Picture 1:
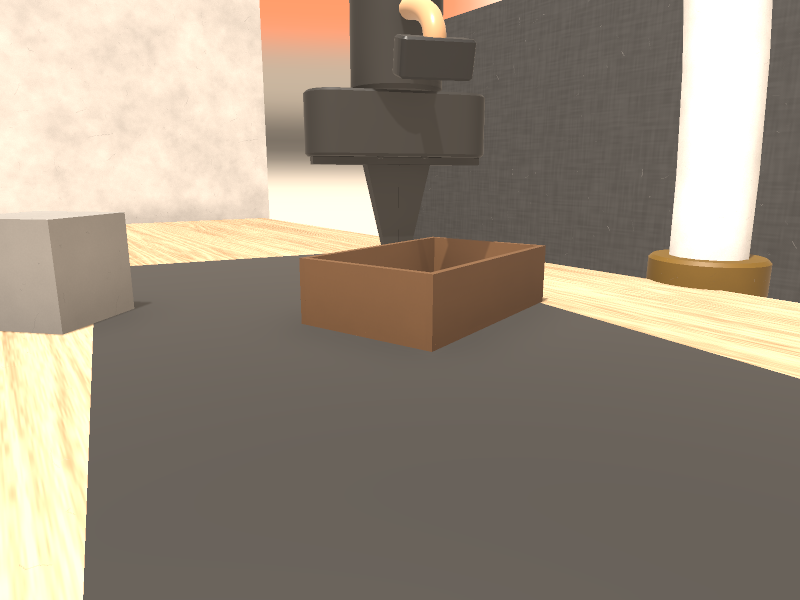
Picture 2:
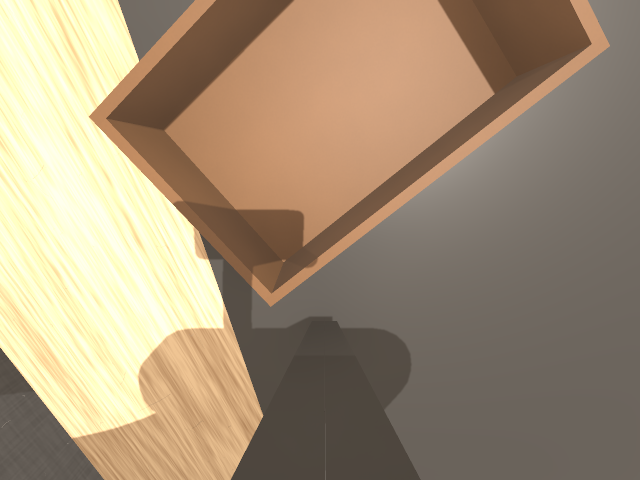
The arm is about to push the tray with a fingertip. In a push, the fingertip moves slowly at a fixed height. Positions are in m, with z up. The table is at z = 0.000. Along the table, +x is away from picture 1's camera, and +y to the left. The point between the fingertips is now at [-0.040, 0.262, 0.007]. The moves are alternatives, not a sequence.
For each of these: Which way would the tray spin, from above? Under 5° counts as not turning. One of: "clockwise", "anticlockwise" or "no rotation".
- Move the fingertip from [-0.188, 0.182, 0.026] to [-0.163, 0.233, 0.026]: clockwise
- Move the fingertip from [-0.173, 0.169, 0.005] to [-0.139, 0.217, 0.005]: anticlockwise
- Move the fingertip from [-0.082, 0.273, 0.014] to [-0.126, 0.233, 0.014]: clockwise
